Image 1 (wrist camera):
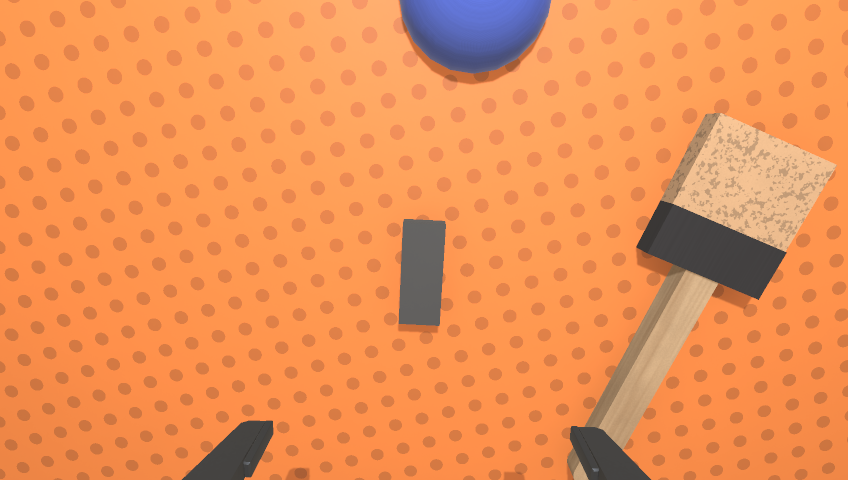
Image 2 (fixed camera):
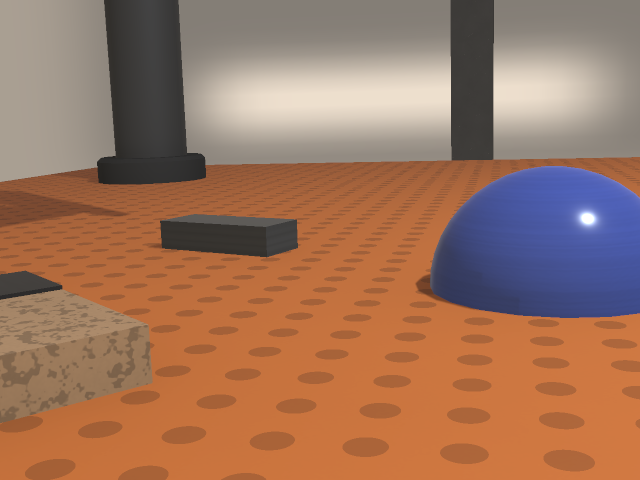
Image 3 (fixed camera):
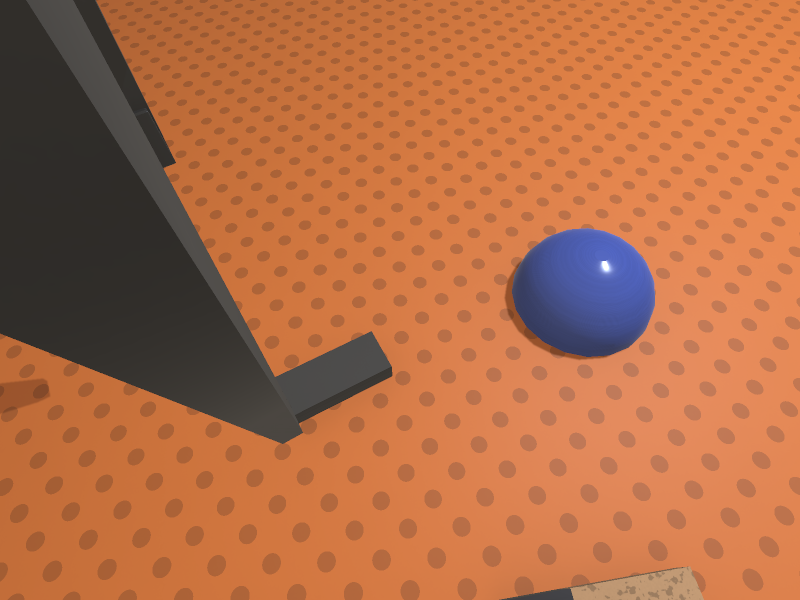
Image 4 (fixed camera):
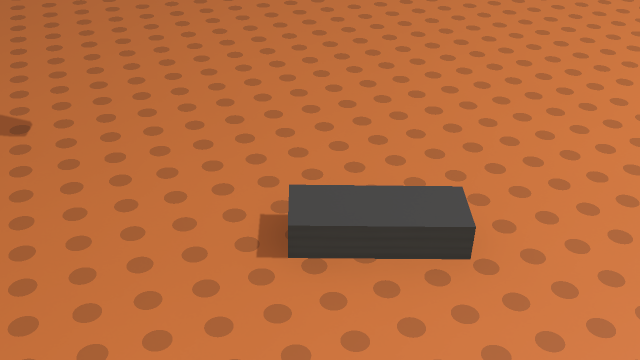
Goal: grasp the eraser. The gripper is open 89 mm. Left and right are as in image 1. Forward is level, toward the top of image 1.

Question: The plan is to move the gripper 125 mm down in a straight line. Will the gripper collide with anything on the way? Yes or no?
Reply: Yes
